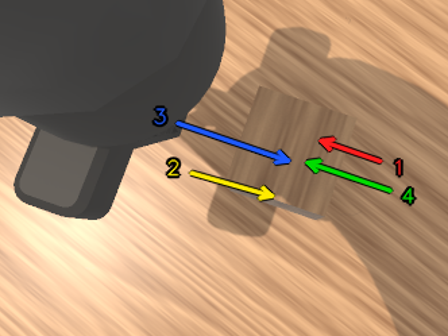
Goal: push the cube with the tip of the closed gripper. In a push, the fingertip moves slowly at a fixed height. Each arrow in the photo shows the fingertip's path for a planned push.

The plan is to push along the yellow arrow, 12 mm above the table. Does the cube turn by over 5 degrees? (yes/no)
yes
